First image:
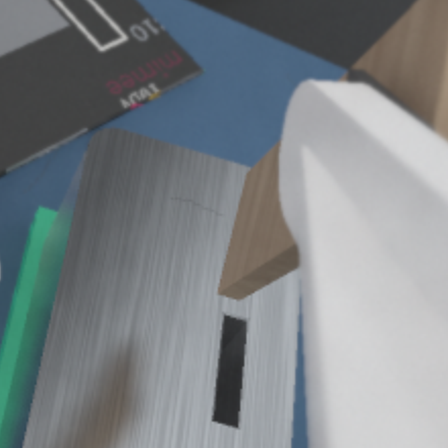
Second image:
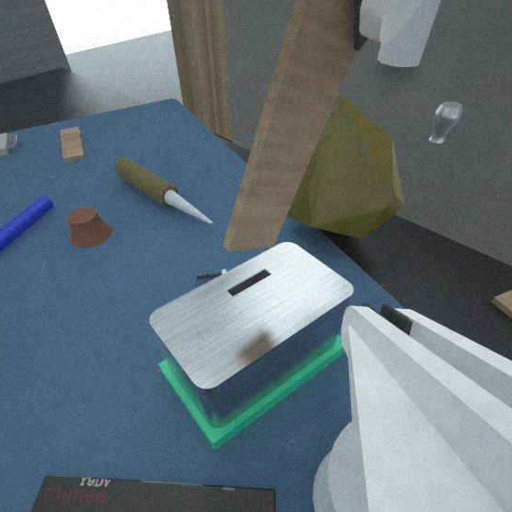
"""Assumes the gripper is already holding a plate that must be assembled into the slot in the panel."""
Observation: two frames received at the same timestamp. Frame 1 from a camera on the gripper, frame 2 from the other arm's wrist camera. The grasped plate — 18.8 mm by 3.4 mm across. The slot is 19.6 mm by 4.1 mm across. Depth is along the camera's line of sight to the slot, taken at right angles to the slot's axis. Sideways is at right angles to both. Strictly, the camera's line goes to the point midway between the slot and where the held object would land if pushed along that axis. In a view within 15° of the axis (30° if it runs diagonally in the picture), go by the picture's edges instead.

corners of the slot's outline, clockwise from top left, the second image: (226, 289), (264, 268), (270, 274), (232, 295)
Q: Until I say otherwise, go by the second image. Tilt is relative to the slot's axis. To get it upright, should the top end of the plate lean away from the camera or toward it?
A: toward
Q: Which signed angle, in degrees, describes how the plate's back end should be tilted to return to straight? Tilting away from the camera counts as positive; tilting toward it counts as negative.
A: -9°
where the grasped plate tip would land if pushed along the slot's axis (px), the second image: (250, 302)
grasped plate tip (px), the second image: (249, 246)
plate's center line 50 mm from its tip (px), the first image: (369, 135)
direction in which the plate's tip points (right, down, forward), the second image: [-0.30, 0.68, 0.67]
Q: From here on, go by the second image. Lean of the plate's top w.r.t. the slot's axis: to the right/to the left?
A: right
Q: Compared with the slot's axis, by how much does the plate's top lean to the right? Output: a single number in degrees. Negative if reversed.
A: 20
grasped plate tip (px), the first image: (242, 236)
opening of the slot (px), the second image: (249, 281)
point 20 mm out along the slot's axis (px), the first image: (282, 314)
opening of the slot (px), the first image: (231, 368)
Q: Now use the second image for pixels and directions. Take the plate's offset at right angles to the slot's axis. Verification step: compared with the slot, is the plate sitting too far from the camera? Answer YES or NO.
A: NO
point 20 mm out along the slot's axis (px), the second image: (248, 241)
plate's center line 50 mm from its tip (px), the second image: (323, 40)
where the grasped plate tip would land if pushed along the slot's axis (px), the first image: (181, 316)
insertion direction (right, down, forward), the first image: [-0.16, 0.55, 0.82]
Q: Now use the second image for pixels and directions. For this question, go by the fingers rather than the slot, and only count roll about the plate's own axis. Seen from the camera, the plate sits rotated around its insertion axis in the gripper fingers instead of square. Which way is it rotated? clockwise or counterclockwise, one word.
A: clockwise
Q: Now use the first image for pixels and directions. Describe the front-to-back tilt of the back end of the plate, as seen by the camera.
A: Leaning toward the camera
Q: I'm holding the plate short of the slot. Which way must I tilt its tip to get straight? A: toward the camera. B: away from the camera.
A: A
